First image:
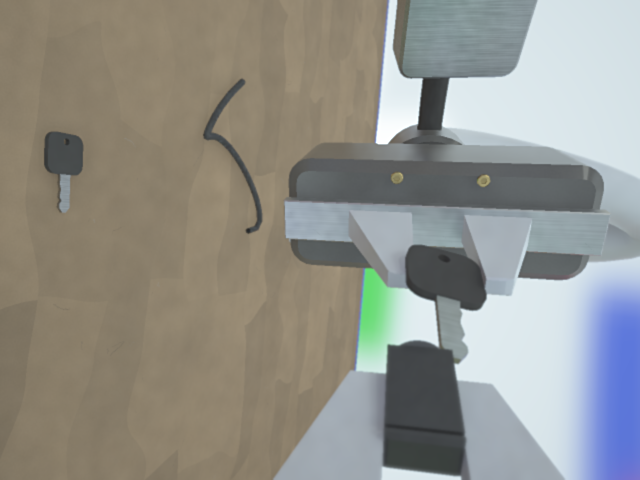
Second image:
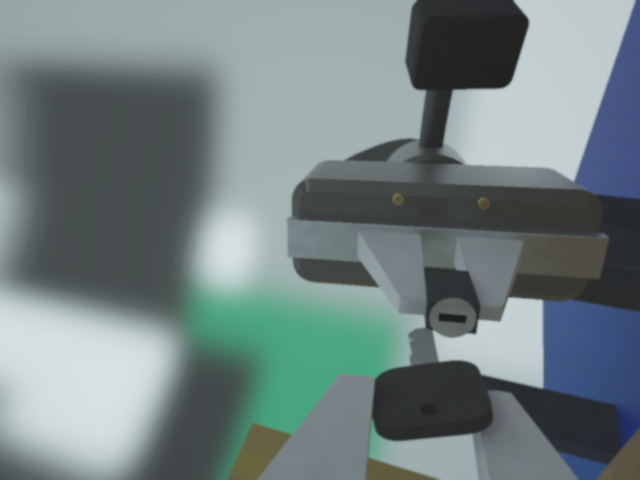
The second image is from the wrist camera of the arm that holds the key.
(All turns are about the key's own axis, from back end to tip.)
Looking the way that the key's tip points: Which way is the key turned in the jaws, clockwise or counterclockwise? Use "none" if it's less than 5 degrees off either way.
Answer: counterclockwise
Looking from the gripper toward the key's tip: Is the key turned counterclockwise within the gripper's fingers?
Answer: yes
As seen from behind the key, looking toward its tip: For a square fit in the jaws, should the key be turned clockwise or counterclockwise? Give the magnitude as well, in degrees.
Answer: clockwise, 15 degrees
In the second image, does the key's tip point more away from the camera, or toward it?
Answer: away
